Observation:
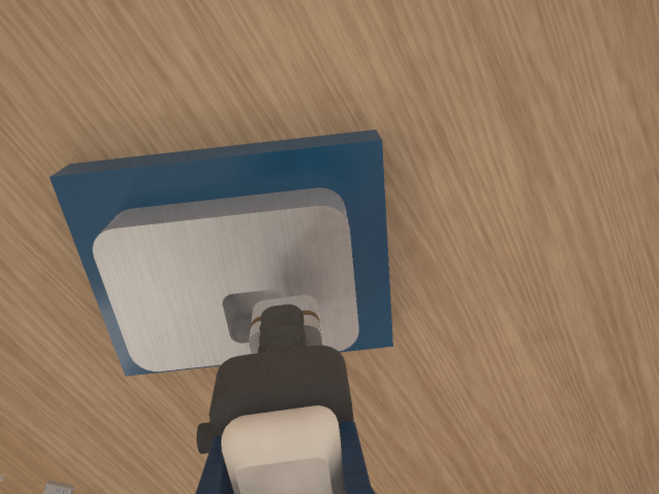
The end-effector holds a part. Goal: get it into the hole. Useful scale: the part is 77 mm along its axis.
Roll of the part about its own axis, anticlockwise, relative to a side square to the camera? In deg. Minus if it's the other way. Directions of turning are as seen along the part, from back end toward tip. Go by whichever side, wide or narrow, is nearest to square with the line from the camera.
+8

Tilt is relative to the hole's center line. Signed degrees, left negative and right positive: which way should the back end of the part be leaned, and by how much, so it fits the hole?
-2°

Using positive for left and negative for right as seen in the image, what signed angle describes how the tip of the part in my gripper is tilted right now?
2°

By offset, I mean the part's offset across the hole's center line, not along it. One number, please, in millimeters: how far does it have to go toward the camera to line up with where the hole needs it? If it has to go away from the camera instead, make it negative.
-8.4 mm

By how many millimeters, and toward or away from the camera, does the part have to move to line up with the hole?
8.4 mm away from the camera.

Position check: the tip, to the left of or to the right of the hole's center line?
right

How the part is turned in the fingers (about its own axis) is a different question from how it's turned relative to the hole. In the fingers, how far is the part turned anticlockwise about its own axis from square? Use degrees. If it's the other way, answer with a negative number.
0

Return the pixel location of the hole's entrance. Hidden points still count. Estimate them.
[256, 317]

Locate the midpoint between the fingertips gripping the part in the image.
[289, 454]

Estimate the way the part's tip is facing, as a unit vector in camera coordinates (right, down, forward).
[-0.08, -0.44, 0.90]

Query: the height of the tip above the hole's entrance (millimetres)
13.7

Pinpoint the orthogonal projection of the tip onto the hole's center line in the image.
[252, 336]

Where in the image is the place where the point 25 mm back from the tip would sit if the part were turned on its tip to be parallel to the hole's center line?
[285, 364]

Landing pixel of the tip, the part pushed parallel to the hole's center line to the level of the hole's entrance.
[289, 304]
